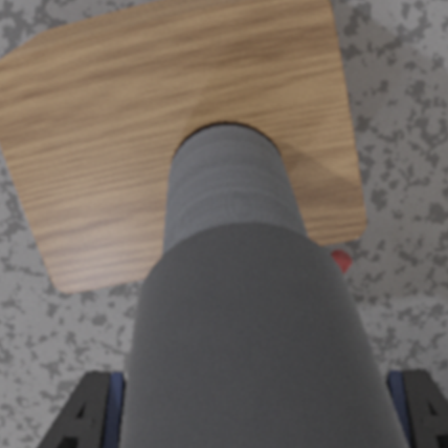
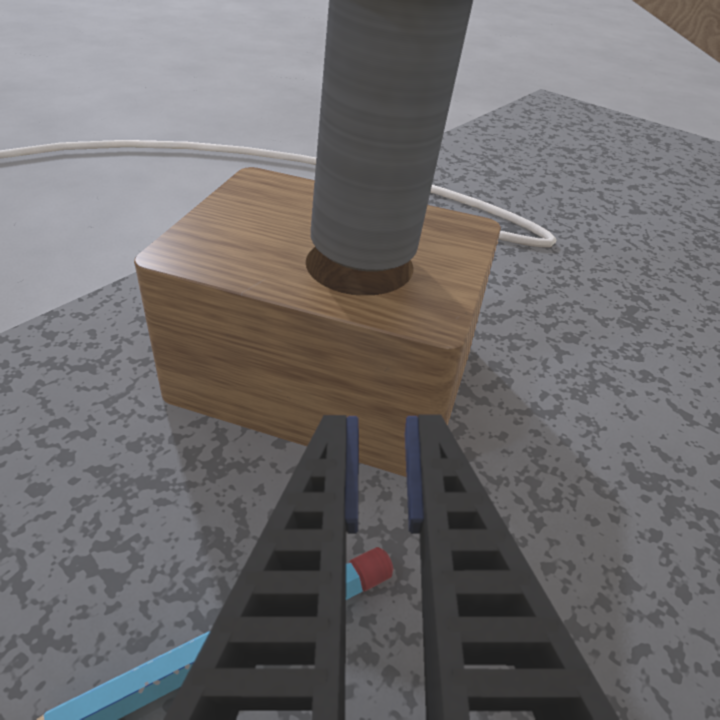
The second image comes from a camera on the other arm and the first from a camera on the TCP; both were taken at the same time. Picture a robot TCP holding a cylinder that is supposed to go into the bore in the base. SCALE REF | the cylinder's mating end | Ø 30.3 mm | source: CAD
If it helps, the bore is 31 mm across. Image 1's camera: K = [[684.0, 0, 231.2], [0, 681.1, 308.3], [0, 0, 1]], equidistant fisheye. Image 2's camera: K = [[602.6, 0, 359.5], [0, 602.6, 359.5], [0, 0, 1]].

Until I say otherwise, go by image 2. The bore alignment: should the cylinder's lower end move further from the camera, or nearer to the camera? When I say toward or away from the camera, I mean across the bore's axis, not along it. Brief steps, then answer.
Image 2: tip at [363, 244], bore at [359, 264]
Image 1: tip at [227, 178], bore at [227, 175]
Let g be the gap along the axis, d the offset away from image 2's camera, and s the offset to the right in image 2
s ≈ 0.6 mm
In image 2 it looks 5.6 mm out along the axis: 0.84 g + 0.54 d = 5.6
In image 1 it looks 0.9 mm out along the axis: 0.37 g - 0.8 d - 0.47 s = 0.9
Solving: g = 5.9 mm, d = 1.2 mm
Answer: nearer

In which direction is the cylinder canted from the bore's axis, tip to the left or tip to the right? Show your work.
Tip at [363, 244]
50 mm back along its center line: [392, 54]
If it were straight, that would be at [380, 51]
The difference has a component of 12.0 px to the right
At about 4.42 px/mm, that's 12.0 / 4.42 = 2.7 mm
Its back end leans asin(2.7 / 50) = 3° that way, so its tip points to the left
Answer: left

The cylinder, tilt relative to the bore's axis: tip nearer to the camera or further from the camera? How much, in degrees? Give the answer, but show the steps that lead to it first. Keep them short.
If it were straight, the cylinder would be seen about 59° from end-on
It's seen about 58° from end-on
Its back end leans 59 - 58 = 1° nearer to the camera, so its tip points further from the camera
Answer: further, 1°
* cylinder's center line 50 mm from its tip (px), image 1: [238, 273]
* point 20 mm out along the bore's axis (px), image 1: [226, 205]
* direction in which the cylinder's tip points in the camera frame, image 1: [-0.05, -0.54, 0.84]
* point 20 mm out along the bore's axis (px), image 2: [365, 199]
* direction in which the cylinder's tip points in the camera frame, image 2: [-0.13, 0.72, 0.68]
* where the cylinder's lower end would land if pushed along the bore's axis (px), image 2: [362, 261]
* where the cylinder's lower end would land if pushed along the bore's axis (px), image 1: [227, 170]
